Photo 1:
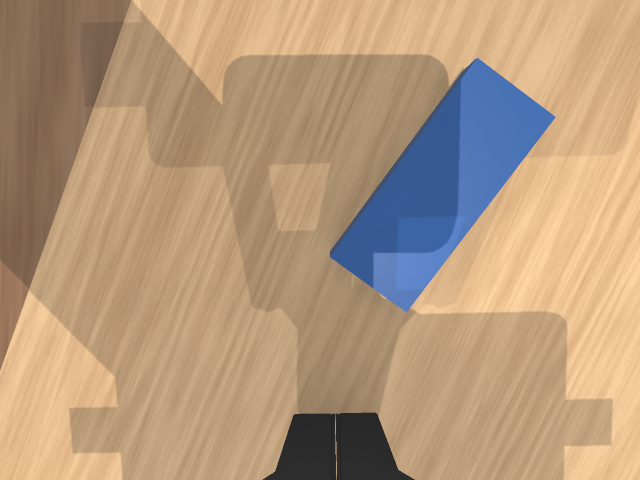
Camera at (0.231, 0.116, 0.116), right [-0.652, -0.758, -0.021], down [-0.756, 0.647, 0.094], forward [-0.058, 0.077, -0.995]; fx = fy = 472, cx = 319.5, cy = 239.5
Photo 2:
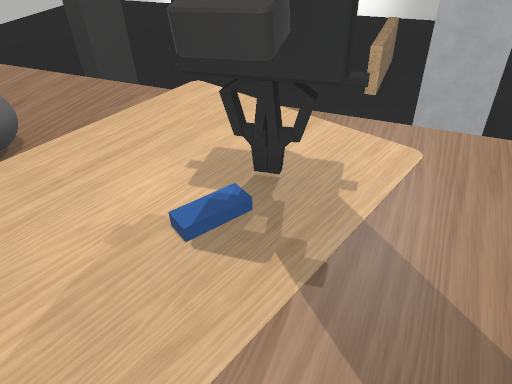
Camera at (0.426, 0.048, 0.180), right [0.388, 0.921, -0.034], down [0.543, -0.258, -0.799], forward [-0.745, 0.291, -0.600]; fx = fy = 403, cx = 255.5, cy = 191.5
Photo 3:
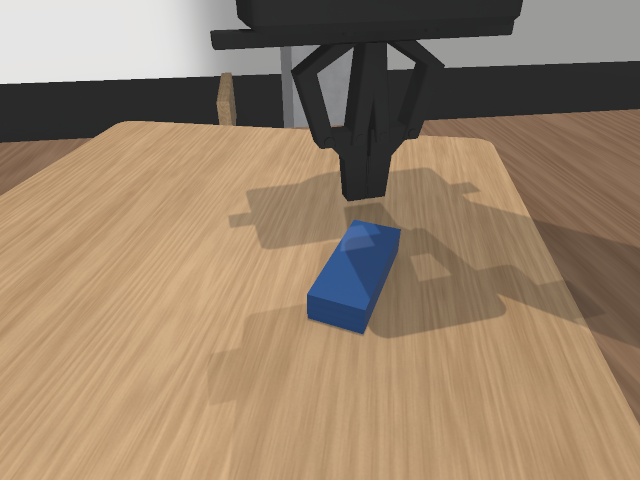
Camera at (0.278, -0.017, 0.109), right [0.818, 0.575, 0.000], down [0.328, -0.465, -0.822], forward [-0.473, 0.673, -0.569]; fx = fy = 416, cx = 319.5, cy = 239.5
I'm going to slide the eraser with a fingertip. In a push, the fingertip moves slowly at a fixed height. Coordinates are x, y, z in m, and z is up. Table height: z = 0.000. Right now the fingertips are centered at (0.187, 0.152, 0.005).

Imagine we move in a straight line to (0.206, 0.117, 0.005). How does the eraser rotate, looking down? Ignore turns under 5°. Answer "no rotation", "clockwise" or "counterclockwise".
no rotation

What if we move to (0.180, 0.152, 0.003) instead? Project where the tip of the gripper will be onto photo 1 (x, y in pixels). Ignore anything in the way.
(353, 447)
